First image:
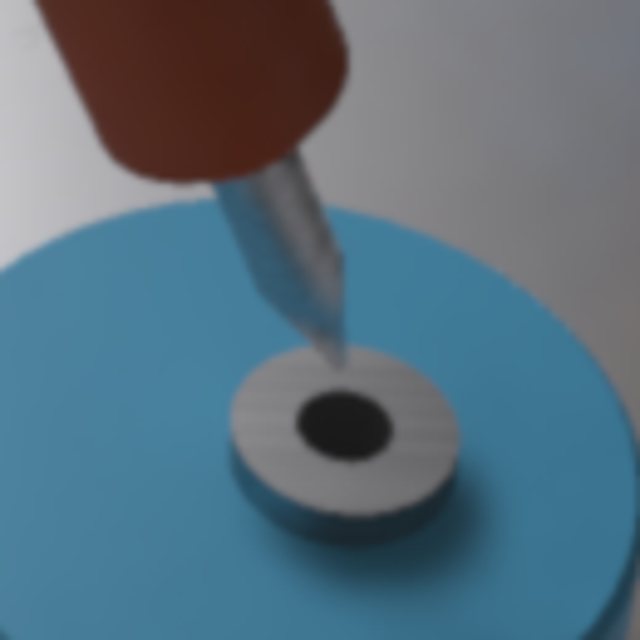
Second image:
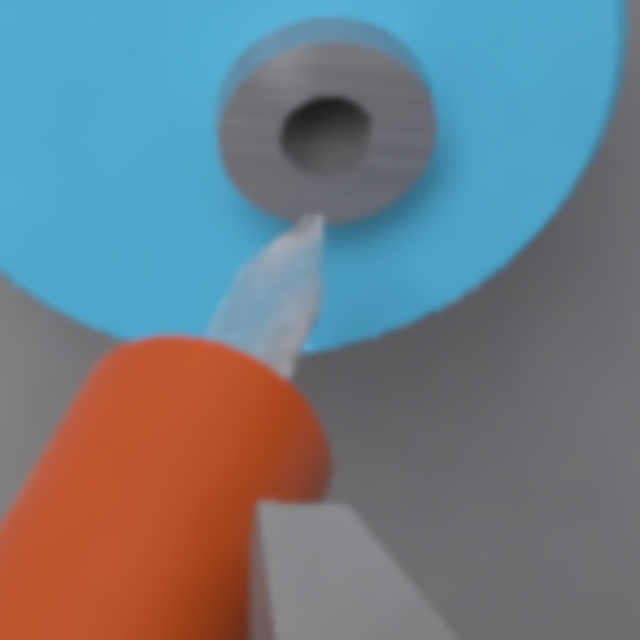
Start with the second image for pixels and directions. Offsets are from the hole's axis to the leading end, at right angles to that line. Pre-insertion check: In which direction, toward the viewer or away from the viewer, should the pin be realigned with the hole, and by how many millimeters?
Toward the viewer, 1.3 mm

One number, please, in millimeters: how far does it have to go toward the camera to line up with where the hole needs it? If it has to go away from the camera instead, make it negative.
+1.3 mm

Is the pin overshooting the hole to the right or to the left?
left

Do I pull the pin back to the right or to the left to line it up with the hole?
right

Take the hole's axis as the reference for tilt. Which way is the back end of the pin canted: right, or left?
It's canted left.

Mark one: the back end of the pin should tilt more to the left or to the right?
right
